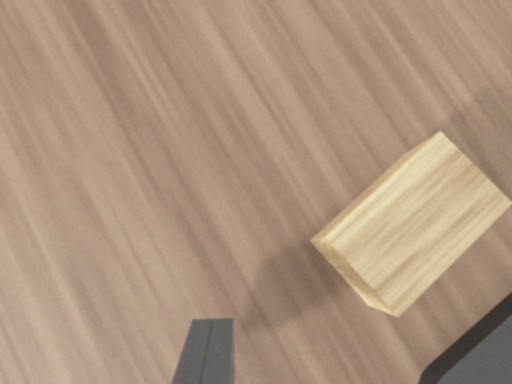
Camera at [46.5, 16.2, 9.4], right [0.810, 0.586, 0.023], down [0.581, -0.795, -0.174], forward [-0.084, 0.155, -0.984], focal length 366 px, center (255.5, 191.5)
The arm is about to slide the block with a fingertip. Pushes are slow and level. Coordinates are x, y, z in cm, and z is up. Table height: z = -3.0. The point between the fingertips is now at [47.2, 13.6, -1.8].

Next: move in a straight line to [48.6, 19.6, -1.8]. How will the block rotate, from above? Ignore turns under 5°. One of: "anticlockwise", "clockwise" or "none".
clockwise
